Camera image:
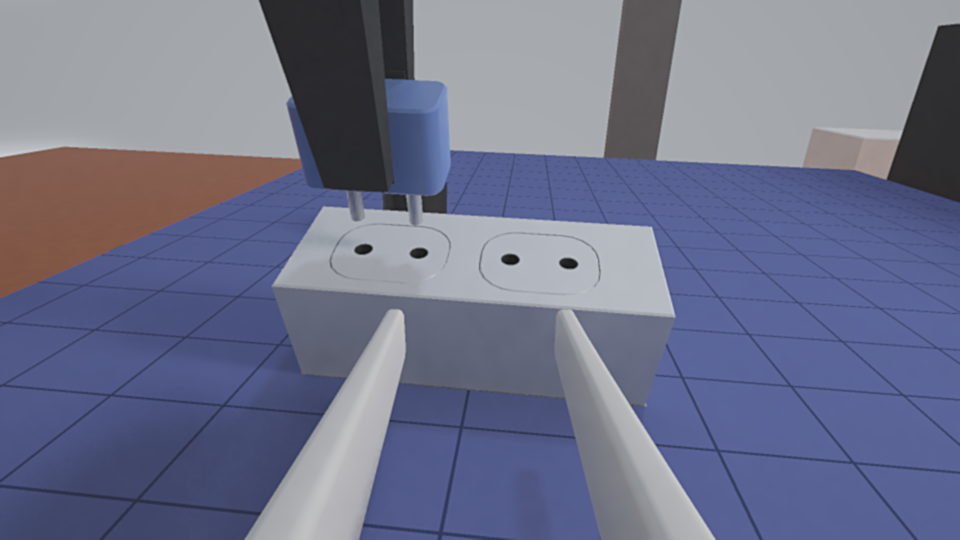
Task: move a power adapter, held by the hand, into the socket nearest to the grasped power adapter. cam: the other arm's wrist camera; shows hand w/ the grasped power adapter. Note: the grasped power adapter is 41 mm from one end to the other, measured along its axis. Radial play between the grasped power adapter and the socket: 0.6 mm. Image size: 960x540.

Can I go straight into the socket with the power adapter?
Yes. It's lined up and straight, so guide it straight in.
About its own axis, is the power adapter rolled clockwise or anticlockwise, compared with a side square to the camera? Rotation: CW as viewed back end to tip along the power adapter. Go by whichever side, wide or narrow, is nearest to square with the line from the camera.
Clockwise
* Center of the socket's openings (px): [391, 251]
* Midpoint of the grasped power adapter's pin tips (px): [387, 220]
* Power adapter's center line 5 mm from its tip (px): [385, 207]
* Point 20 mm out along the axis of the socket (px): [383, 200]
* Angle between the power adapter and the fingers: 0°
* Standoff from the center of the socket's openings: 12.3 mm
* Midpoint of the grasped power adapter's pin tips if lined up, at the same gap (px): [386, 220]
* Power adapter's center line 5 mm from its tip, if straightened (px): [385, 207]
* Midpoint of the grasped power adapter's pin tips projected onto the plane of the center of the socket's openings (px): [391, 251]
